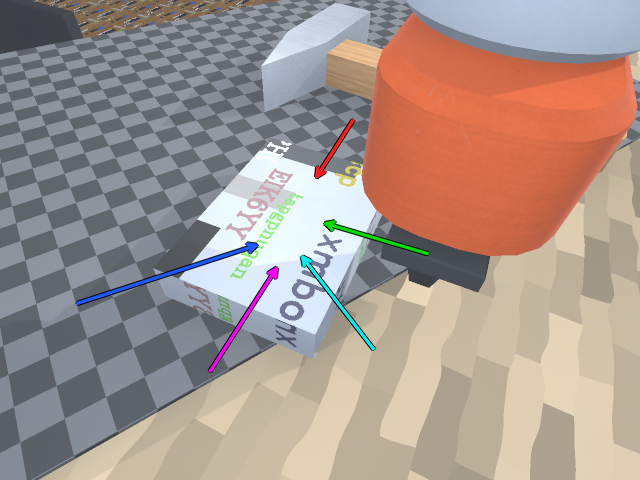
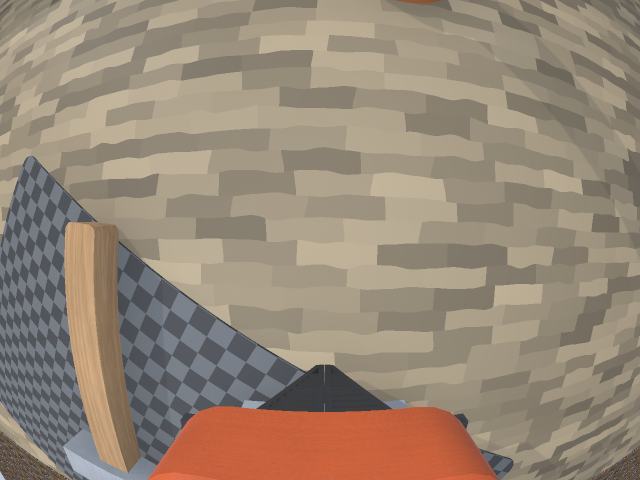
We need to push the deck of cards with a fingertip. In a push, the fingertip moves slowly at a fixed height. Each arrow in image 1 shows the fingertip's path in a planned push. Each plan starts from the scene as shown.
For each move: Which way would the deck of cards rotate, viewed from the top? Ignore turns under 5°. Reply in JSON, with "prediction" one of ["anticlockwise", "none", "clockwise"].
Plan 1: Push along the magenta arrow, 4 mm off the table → {"prediction": "none"}
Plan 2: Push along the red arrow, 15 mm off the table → {"prediction": "none"}
